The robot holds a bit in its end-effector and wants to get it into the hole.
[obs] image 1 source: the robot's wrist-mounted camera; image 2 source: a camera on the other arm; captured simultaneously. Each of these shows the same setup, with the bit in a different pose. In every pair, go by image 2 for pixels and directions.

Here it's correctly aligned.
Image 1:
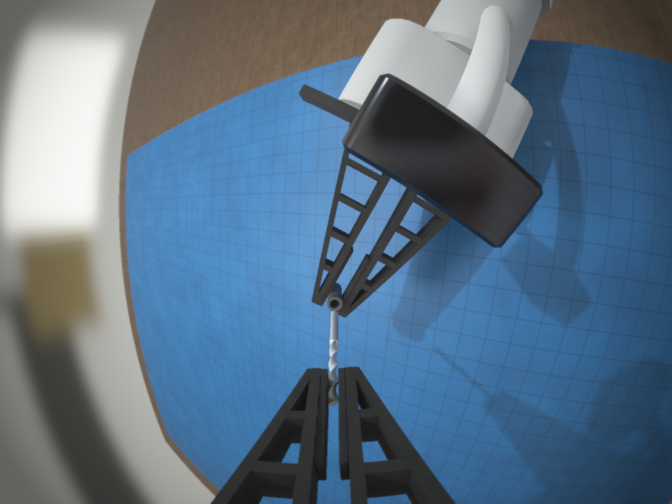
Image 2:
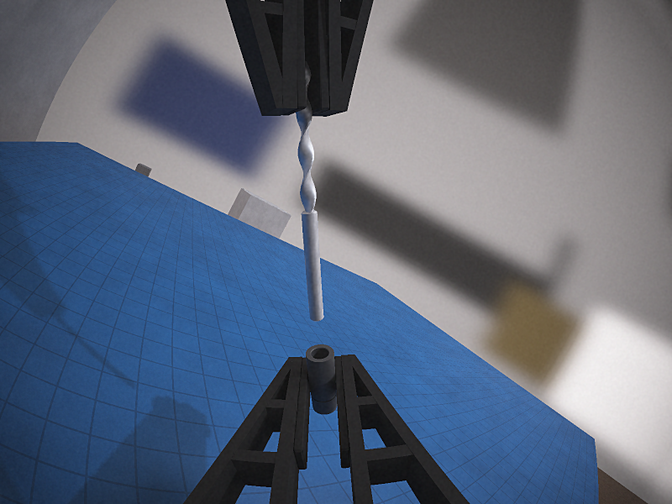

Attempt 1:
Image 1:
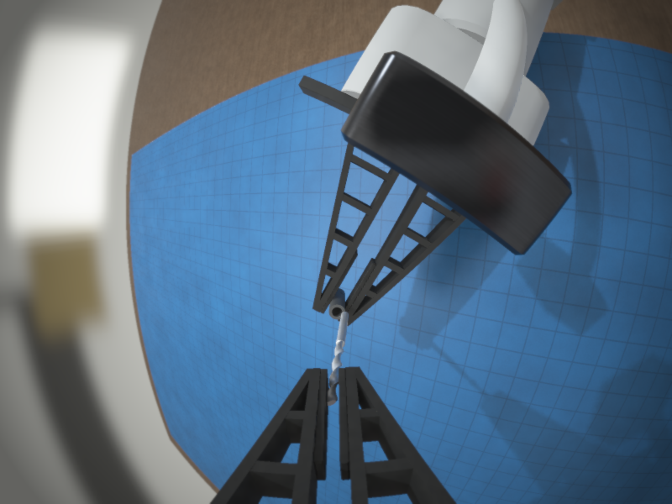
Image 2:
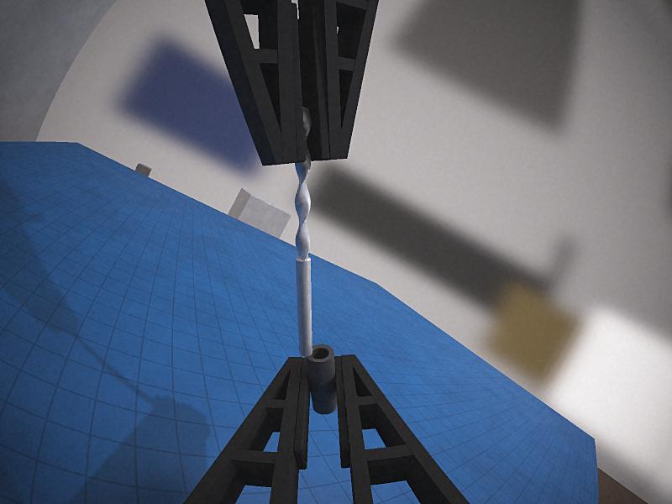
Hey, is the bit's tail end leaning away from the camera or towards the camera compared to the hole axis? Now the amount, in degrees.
1° away
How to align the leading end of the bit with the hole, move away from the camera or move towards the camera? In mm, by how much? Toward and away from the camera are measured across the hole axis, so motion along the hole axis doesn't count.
1 mm away
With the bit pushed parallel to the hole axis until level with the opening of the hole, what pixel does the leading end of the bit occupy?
x=306, y=355
